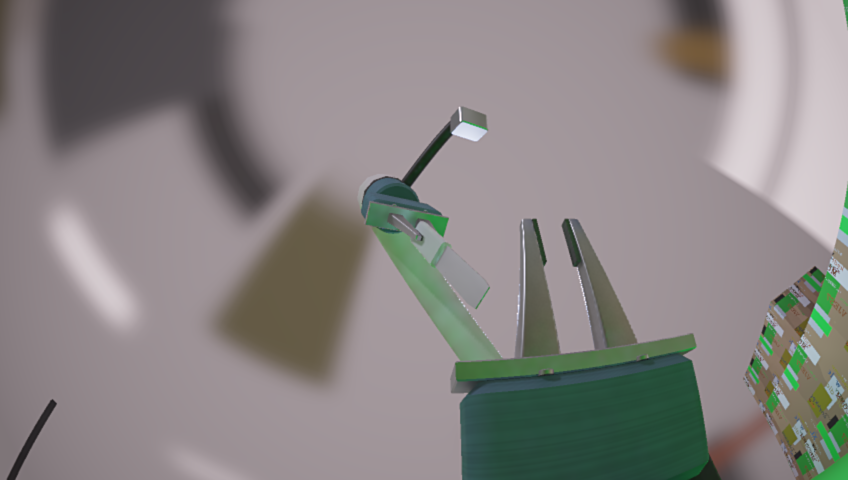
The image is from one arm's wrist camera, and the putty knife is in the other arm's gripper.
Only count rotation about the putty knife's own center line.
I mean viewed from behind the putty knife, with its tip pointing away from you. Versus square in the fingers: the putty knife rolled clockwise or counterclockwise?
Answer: Counterclockwise
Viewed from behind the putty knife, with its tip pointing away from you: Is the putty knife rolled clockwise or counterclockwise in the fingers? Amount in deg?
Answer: 15° counterclockwise
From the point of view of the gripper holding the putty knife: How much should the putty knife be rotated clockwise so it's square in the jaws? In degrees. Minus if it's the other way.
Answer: 15
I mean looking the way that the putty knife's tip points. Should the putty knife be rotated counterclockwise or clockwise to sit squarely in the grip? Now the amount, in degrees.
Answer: 15° clockwise
